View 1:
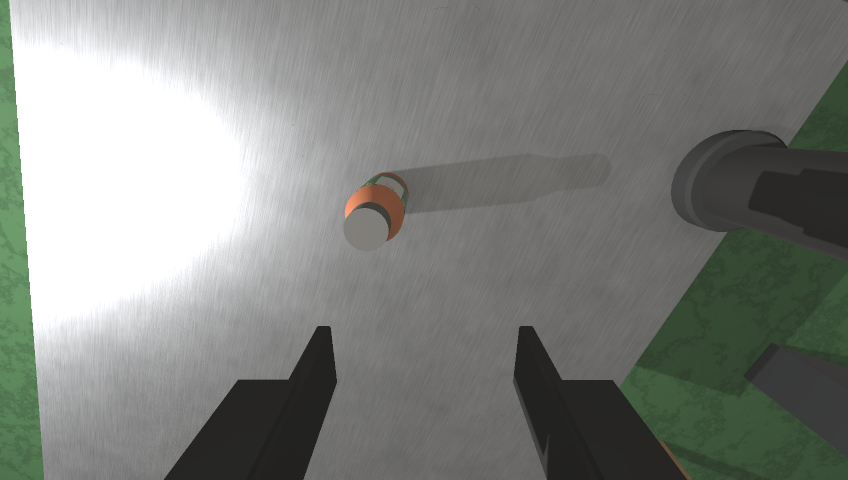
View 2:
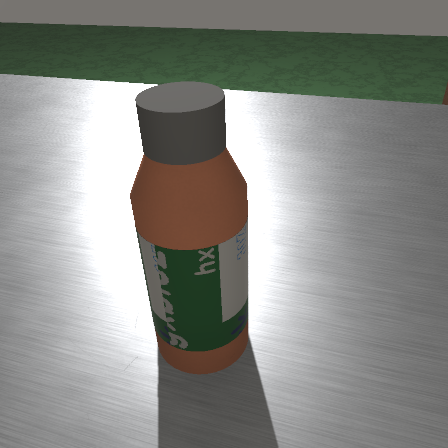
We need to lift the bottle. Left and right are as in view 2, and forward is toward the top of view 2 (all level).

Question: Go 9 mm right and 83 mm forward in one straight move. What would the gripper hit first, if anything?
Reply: Nothing
